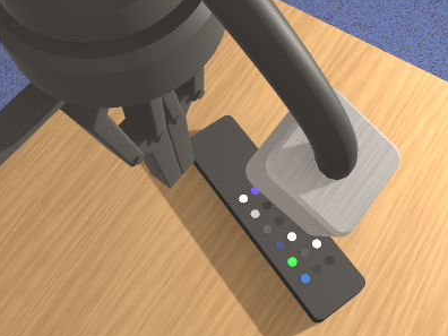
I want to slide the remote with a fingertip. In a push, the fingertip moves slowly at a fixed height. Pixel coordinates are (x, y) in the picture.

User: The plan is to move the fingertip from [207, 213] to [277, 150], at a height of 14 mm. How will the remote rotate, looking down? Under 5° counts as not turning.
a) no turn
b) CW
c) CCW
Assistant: b
